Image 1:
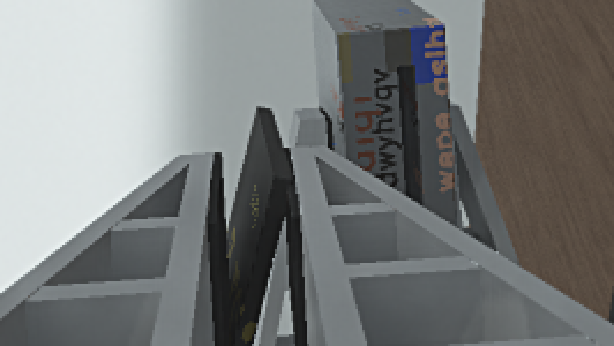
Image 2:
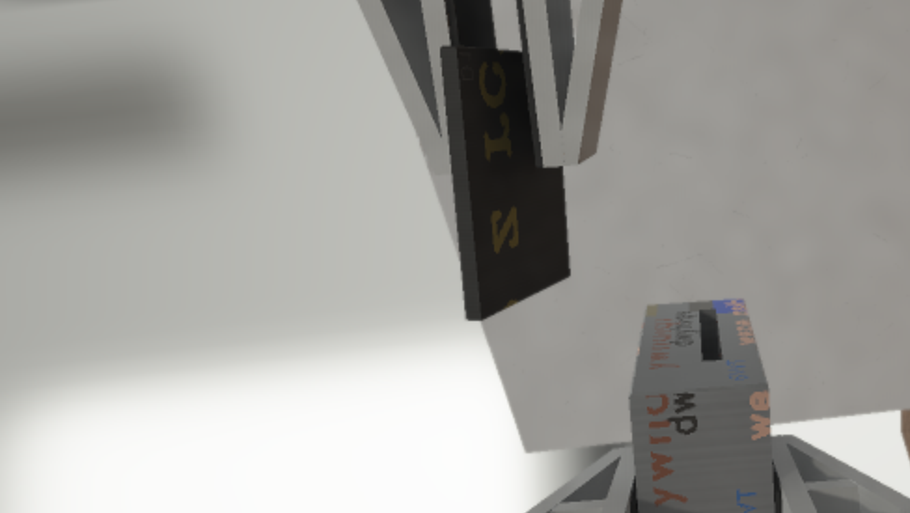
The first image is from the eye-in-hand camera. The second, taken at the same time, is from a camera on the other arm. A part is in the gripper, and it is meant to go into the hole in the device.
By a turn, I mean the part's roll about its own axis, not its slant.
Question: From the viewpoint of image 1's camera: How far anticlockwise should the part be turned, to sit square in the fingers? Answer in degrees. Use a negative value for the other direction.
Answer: 17
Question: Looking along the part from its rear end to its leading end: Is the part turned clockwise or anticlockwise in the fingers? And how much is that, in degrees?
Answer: clockwise, 17°
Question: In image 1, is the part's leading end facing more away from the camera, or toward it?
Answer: away
